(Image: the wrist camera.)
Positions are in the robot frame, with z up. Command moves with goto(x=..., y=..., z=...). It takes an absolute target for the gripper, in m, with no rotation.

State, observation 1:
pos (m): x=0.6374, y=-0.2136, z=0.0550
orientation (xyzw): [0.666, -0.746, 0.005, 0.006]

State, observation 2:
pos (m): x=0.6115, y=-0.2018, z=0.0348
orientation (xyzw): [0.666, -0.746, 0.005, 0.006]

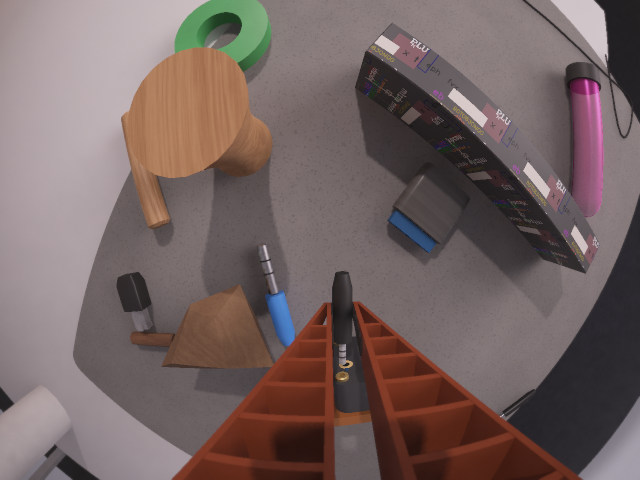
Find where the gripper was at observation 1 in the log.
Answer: x=0.6374, y=-0.2136, z=0.0550
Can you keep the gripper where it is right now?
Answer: goto(x=0.6115, y=-0.2018, z=0.0348)
